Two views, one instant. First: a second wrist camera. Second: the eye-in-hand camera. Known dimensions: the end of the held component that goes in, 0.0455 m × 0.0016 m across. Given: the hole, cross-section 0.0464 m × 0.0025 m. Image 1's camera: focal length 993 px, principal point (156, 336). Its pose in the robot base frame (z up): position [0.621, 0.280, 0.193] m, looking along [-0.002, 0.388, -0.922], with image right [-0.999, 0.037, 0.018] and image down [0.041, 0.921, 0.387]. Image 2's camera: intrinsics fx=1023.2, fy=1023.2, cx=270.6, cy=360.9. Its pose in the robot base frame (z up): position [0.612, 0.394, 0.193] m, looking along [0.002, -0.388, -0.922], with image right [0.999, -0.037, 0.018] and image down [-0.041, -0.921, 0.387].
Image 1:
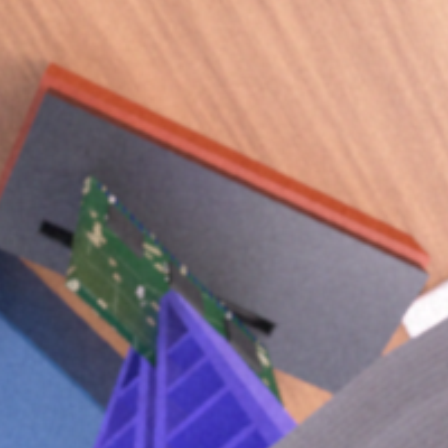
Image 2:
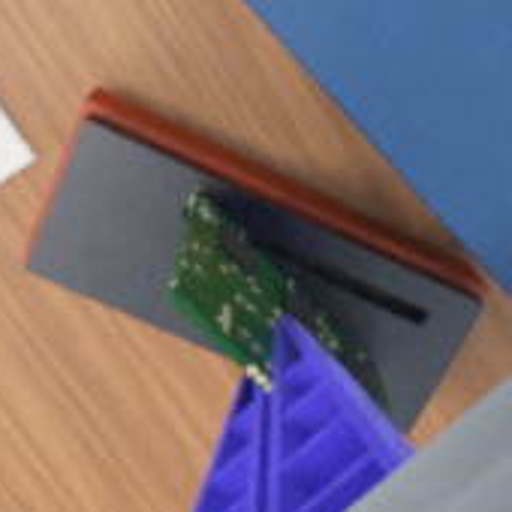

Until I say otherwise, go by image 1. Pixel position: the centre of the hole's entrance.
(159, 279)
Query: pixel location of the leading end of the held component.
(179, 267)
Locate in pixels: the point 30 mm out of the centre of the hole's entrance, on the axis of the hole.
(162, 345)
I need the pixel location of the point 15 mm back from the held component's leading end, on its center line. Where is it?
(182, 296)
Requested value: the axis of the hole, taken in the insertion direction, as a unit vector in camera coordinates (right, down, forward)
[-0.02, -0.39, 0.92]
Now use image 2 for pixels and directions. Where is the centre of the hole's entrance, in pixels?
(308, 265)
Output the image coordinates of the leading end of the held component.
(287, 283)
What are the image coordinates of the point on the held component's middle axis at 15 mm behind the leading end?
(290, 313)
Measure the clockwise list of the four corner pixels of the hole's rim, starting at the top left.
(188, 203), (427, 313), (421, 325), (182, 216)
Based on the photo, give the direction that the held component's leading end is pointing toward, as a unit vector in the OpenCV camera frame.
[-0.02, -0.39, 0.92]
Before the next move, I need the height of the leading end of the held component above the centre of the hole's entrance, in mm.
1.2 mm
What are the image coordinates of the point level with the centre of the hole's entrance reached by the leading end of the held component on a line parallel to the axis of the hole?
(287, 281)
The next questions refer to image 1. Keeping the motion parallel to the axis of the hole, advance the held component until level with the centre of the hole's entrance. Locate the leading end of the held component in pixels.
(179, 264)
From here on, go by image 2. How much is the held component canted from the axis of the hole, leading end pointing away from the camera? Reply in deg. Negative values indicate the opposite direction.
0
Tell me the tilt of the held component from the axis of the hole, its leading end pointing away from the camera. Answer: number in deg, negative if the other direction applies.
0
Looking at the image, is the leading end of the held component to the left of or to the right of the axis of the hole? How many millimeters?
Left, 4.0 mm
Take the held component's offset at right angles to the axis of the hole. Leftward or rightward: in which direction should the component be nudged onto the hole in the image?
Rightward
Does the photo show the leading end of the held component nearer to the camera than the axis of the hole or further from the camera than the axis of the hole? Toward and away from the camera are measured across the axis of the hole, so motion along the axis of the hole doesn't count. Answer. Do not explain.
Further
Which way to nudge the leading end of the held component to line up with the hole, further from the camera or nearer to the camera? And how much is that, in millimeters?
Nearer, 2.3 mm
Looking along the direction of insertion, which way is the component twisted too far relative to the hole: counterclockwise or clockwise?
clockwise
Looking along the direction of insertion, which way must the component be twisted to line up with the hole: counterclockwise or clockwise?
counterclockwise
